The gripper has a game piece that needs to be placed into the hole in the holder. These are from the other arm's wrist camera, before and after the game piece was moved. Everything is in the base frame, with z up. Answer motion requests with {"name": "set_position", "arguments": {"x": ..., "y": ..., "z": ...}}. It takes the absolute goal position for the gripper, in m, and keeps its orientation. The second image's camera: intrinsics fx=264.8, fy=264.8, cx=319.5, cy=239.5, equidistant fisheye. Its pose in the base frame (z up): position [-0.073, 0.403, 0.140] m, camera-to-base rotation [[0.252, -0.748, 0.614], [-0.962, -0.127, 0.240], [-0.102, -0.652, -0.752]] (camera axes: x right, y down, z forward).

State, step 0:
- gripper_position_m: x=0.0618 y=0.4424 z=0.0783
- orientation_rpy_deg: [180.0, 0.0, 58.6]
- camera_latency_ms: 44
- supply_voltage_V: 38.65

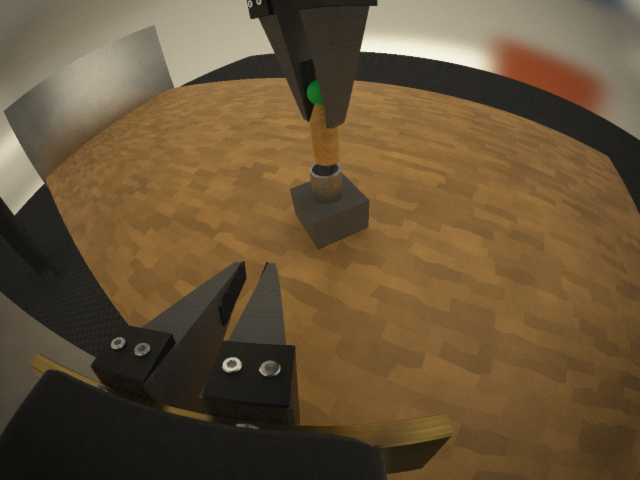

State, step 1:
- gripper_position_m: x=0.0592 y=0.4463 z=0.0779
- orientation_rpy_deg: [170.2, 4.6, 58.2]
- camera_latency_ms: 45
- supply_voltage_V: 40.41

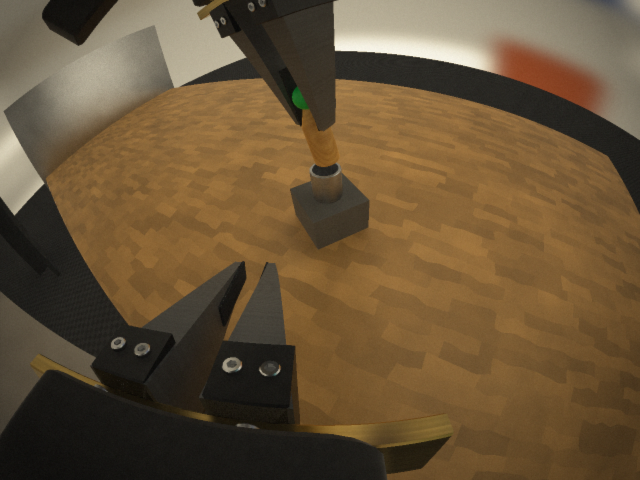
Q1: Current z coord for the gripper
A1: 0.0779 m
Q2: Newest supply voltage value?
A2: 40.41 V
